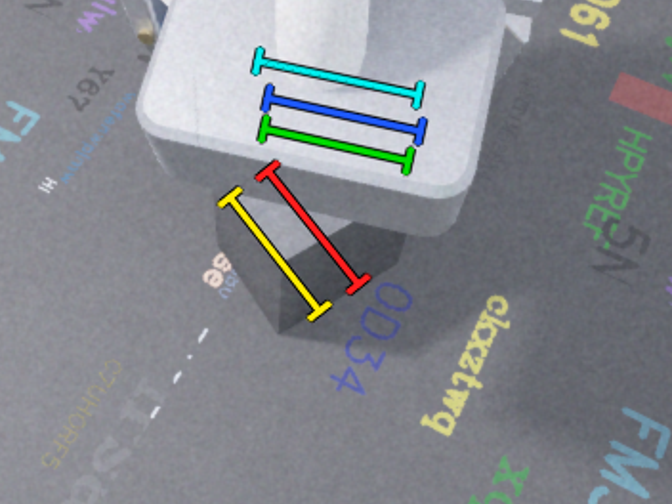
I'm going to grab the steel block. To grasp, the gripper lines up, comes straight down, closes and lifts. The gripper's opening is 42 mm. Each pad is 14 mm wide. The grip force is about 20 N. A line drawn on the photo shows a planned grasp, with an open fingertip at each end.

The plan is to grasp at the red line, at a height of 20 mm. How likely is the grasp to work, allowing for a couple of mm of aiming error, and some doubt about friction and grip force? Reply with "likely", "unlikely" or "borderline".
likely
